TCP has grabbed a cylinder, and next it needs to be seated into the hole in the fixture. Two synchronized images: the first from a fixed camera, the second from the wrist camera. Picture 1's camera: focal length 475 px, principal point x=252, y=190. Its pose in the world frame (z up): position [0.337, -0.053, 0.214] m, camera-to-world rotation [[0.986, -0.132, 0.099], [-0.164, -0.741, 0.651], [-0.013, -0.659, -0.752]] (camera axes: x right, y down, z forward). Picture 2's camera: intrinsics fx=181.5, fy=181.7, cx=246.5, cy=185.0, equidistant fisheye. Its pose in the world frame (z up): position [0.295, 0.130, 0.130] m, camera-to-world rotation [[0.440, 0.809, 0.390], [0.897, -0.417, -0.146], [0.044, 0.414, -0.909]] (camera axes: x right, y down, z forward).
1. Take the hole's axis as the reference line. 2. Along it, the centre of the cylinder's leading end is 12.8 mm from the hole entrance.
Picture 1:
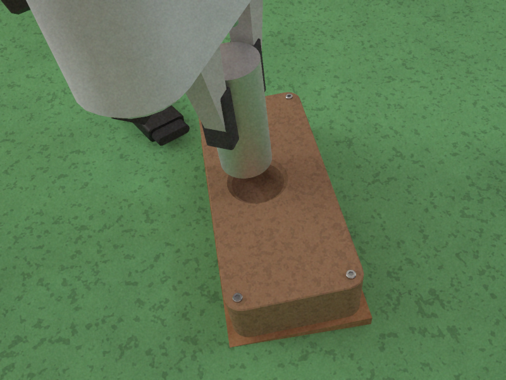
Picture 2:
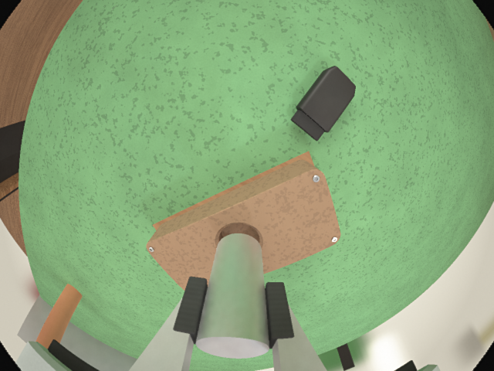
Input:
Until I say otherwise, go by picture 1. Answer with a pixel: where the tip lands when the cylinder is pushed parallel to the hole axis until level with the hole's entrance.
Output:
x=249, y=177

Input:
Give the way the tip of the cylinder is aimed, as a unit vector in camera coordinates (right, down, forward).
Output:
[0.11, 0.63, 0.77]

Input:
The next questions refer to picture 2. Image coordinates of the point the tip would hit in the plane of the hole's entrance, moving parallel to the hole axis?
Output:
x=239, y=237

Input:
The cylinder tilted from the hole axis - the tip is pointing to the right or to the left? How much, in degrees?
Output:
Right, 1°

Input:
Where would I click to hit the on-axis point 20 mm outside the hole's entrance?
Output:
x=237, y=266

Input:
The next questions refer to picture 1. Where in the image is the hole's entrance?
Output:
x=257, y=179

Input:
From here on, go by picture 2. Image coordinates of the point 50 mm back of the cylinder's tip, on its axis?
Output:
x=232, y=342

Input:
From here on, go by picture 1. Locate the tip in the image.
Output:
x=246, y=158

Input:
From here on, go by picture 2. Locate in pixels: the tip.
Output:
x=239, y=251

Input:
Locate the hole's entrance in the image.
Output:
x=239, y=242

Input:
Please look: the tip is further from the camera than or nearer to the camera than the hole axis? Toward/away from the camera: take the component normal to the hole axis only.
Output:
Nearer

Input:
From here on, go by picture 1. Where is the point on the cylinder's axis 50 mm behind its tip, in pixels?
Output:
x=229, y=67

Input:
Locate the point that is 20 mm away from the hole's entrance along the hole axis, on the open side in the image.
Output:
x=252, y=149

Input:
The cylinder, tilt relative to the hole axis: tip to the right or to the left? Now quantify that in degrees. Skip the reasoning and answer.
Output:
0°
